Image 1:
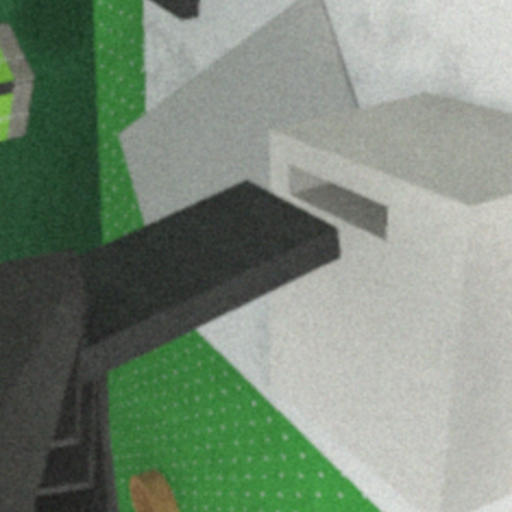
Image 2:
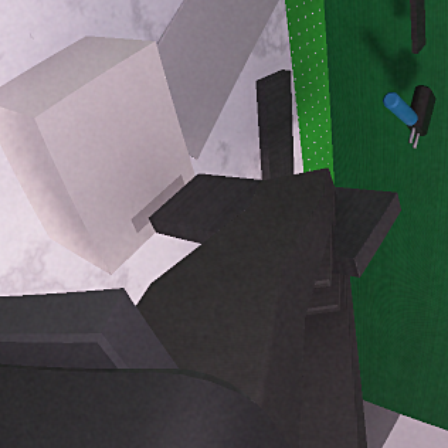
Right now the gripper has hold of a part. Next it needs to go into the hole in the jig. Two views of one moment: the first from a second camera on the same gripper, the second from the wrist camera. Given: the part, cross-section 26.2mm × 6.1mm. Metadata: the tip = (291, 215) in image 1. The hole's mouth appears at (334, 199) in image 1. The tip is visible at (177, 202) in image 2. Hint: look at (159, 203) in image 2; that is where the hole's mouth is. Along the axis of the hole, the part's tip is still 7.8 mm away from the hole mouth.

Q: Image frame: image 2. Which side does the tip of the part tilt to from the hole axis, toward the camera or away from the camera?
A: Away

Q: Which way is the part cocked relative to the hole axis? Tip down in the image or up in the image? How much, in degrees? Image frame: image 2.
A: 7° down

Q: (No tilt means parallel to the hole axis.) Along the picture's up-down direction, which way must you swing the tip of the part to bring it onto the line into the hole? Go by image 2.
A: Upward

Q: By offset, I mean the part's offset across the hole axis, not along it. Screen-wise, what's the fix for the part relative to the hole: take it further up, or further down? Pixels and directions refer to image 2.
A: Take it further down on the screen.

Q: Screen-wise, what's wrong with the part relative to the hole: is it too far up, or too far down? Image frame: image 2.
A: It's too far up on the screen.
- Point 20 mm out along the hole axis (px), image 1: (239, 225)
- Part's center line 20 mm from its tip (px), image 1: (197, 259)
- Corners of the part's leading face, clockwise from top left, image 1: (247, 178), (338, 226), (342, 257), (252, 205)
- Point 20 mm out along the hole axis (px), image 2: (201, 219)
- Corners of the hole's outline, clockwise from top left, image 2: (131, 219), (181, 174), (185, 188), (137, 233)
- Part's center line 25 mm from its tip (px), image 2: (230, 211)
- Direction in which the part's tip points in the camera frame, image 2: [-0.82, -0.03, 0.57]
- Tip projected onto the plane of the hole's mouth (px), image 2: (161, 196)
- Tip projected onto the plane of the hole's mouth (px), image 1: (327, 205)

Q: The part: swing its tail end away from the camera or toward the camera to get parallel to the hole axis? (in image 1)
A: Toward

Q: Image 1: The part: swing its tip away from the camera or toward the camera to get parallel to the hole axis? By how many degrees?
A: 5° away
